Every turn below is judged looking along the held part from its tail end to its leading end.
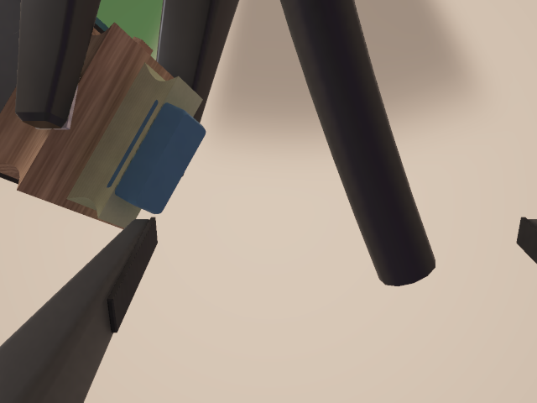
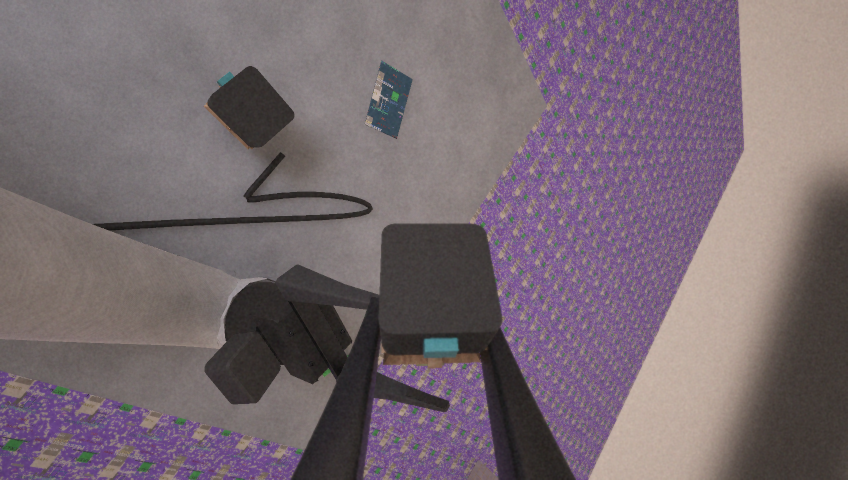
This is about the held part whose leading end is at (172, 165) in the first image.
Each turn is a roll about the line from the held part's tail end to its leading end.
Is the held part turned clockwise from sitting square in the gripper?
no

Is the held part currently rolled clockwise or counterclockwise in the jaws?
counterclockwise

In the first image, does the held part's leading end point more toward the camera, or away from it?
toward
